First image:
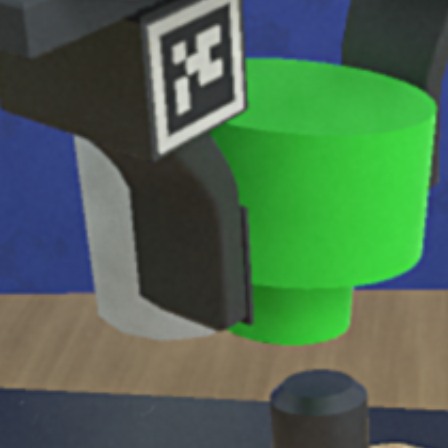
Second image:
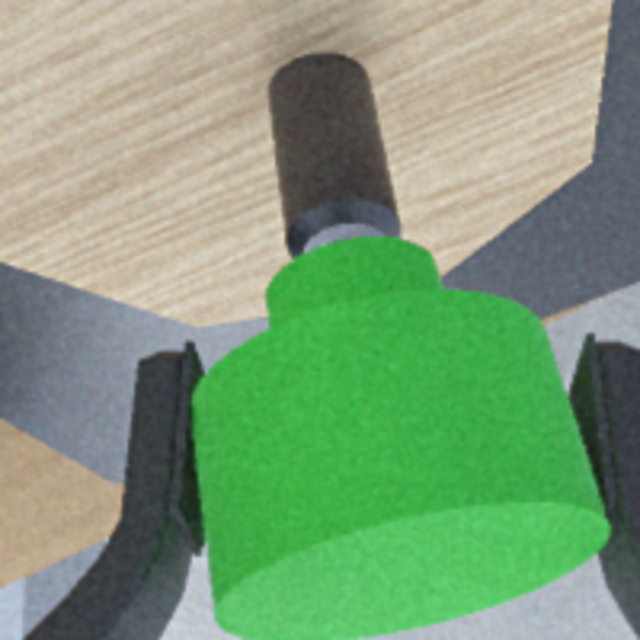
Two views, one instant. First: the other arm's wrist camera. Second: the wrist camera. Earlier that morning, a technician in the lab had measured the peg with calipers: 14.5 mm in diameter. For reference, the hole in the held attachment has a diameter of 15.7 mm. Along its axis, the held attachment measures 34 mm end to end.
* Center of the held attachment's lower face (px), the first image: [281, 318]
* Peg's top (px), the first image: [317, 383]
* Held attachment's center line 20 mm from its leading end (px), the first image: [290, 188]
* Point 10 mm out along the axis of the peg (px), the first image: [314, 319]
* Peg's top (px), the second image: [346, 251]
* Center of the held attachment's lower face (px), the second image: [351, 283]
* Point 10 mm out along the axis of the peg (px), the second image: [357, 318]
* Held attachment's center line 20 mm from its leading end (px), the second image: [387, 449]
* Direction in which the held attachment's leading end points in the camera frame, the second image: [-0.20, -0.80, 0.57]
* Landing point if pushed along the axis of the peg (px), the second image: [341, 221]
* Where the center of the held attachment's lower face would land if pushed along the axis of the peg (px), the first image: [285, 375]
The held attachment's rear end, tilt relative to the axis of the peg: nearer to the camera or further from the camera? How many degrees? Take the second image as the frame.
6° further
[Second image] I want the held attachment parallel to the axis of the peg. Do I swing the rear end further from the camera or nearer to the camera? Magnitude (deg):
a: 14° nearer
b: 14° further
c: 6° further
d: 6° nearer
d
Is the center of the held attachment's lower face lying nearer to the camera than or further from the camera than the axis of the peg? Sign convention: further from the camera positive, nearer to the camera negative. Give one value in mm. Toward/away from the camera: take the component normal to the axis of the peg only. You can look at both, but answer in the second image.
-6
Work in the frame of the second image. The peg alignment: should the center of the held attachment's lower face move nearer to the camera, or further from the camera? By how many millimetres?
6 mm further
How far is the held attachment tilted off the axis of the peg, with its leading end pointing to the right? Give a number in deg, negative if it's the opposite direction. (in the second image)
-2
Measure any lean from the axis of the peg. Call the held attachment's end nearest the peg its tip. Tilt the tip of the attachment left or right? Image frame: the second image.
Right
